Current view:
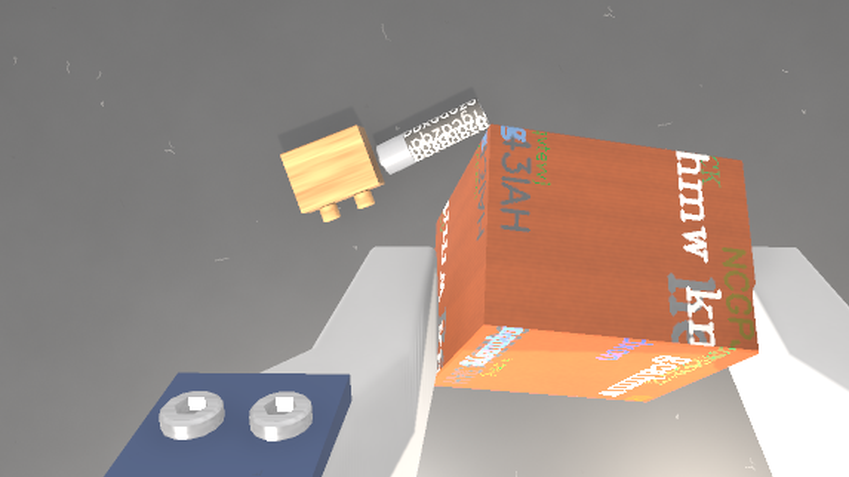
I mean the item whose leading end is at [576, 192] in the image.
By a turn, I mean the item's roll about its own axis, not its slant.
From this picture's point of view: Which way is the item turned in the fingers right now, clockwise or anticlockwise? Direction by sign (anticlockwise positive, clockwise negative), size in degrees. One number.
-16.8
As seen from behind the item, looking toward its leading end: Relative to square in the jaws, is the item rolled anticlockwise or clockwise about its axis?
Clockwise
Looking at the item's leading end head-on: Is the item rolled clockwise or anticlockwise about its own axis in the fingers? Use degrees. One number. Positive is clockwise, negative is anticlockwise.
-16.8
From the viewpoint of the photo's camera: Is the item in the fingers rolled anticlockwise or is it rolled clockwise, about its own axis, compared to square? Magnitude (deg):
Clockwise, 16.8°
